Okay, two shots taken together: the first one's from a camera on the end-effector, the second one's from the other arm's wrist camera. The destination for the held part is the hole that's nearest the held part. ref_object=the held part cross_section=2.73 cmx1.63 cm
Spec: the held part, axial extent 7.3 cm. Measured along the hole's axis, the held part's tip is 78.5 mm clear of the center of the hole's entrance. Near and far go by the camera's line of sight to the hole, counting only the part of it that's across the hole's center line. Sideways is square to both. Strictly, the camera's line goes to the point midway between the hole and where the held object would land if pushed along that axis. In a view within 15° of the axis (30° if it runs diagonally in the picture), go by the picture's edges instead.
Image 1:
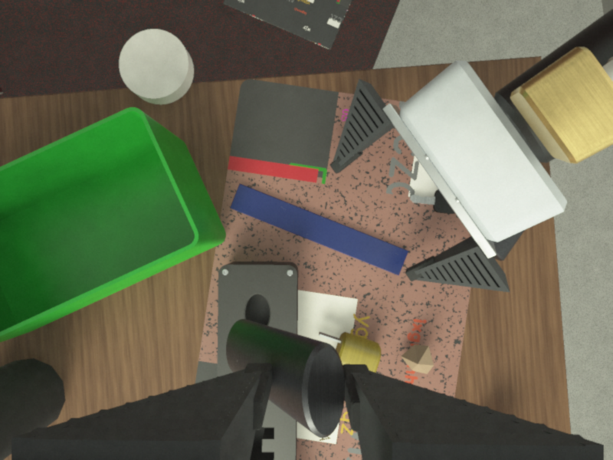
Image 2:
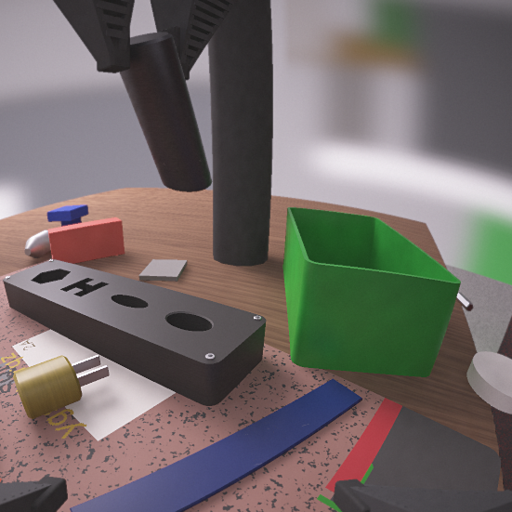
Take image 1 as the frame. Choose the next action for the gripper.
Swing the held part's back end 23° left and 25° to the far side, pivoting on its tip. Move the held part 1.9 mm left and 6.6 mm to the far side. Then slide it straight in.
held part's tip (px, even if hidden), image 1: (241, 346)
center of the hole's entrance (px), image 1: (257, 313)
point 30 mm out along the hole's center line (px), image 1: (249, 326)
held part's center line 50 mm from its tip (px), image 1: (289, 371)
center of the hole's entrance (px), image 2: (188, 320)
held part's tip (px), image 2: (186, 182)
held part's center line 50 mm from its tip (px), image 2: (156, 89)
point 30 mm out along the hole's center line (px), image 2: (187, 271)
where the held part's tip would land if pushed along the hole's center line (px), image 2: (190, 326)
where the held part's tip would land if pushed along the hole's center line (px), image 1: (263, 307)
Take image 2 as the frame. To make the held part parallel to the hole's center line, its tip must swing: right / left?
left
